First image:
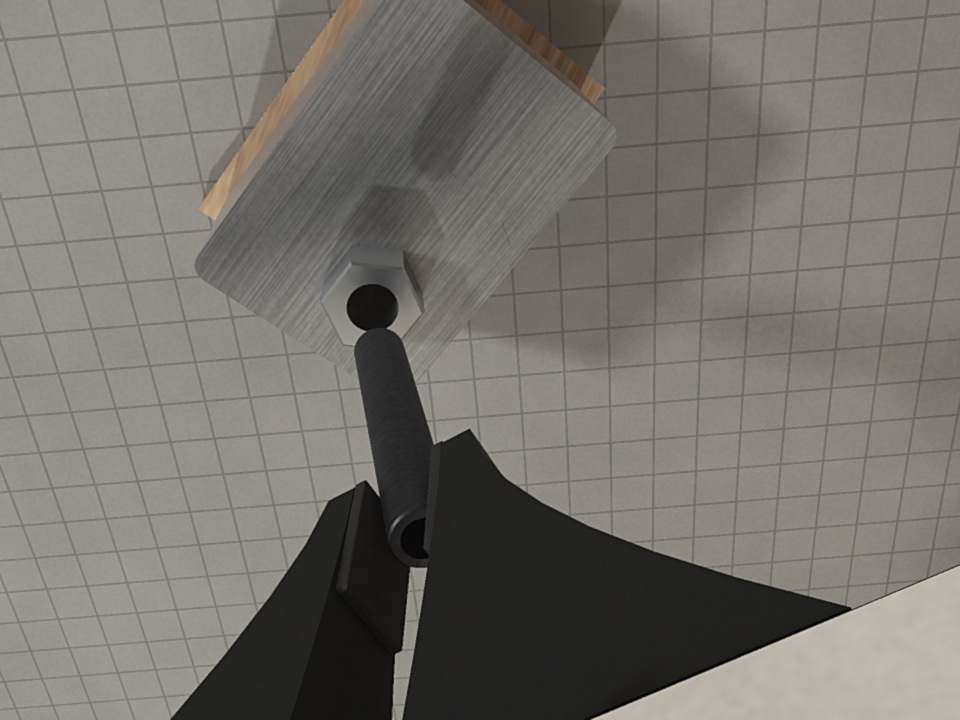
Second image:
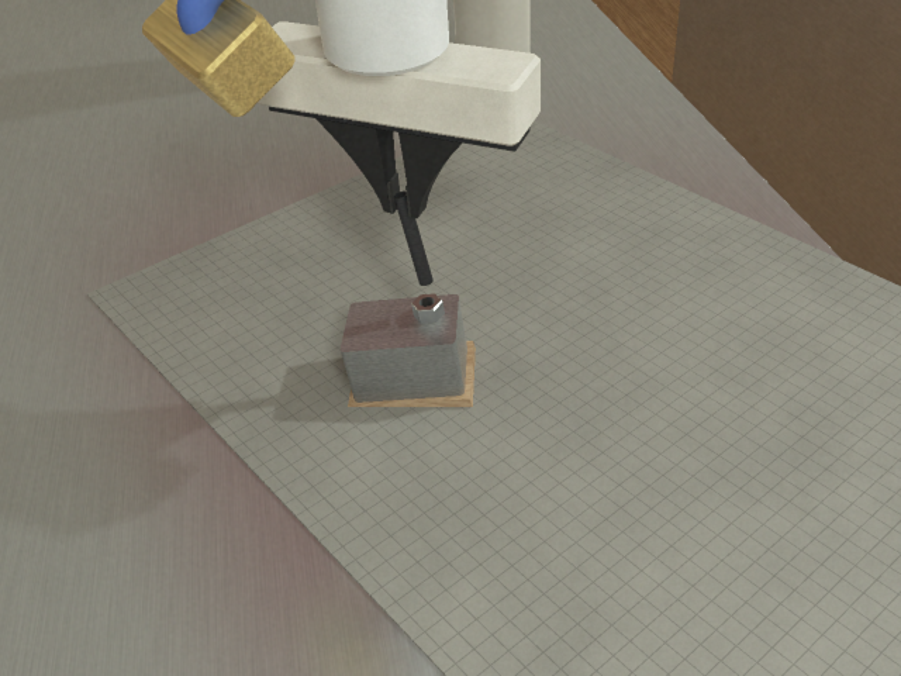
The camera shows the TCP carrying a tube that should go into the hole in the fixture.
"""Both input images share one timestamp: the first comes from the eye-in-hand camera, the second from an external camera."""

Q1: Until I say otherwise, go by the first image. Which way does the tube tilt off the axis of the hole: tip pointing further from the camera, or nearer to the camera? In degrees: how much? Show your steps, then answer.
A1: If it were straight, the tube would be seen about 25° from end-on
It's seen about 23° from end-on
Its tail end leans 25 - 23 = 2° nearer to the camera, so its tip points further from the camera
So: further, 2 degrees

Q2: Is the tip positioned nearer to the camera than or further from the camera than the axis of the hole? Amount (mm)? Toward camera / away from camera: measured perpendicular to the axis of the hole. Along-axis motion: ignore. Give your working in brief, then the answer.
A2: The first image: tip at x=379, y=351, hole at x=372, y=308
The second image: tip at x=426, y=281, hole at x=426, y=301
Let g be the gap along the axis, d the offset away from the first image's camera, and s the offset to the right in the first image
s ≈ 1.1 mm
In the first image it looks 6.0 mm out along the axis: 0.38 g + 0.92 d - 0.01 s = 6.0
In the second image it looks 9.5 mm out along the axis: 0.81 g + 0.24 d + 0.54 s = 9.5
Solving: g = 10.3 mm, d = 2.3 mm
So: further, 2.3 mm

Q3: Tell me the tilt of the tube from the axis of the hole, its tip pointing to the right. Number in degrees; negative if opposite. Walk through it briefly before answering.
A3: Tip at x=379, y=351
30 mm back along its center line: x=403, y=452
If it were straight, that would be at x=377, y=462
The difference has a component of 25.4 px to the right
At about 8.9 px/mm, that's 25.4 / 8.9 = 2.9 mm
Its tail end leans asin(2.9 / 30) = 6° that way, so its tip points to the left
So: -6
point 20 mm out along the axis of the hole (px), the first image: x=370, y=366
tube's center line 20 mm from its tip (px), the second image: x=416, y=246
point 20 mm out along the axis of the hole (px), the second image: x=420, y=268
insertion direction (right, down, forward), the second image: [0.14, 0.77, 0.62]
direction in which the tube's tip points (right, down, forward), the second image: [0.23, 0.79, 0.57]
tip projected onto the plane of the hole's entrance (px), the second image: x=429, y=299
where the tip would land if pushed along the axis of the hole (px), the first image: x=379, y=322
